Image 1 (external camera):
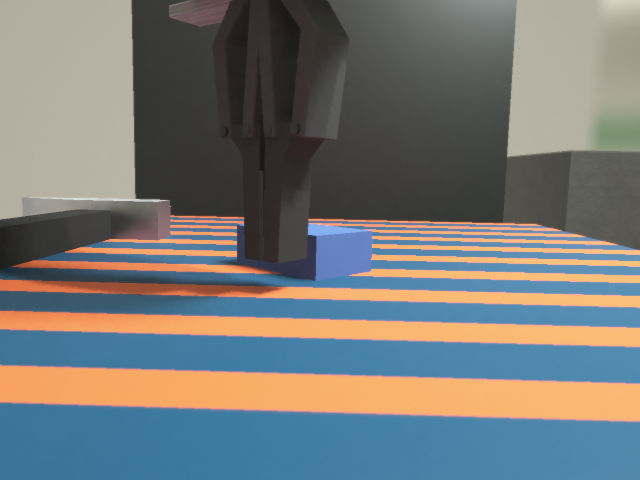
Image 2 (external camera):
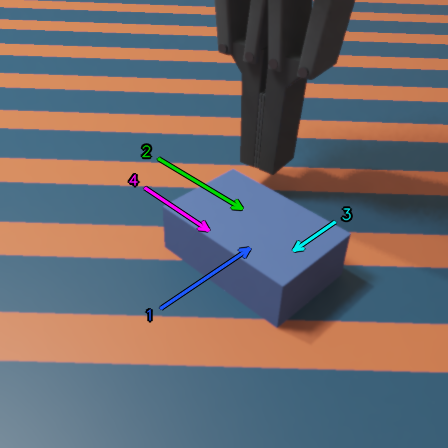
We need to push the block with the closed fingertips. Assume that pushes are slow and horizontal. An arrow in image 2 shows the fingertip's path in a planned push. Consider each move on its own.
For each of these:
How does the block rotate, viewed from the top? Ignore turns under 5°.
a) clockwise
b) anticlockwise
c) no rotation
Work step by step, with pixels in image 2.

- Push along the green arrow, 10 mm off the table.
Center of mass: [252, 240]
Path: [158, 159] to [241, 208]
Looking along the push, its line passes 16 mm left of the center of mass.
Pushing on the left turns it clockwise.
Answer: a

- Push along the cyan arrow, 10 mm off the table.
Center of mass: [252, 240]
Path: [334, 222] to [294, 250]
Looking along the push, its line passes 15 mm left of the center of mass.
Pushing on the left turns it clockwise.
Answer: a
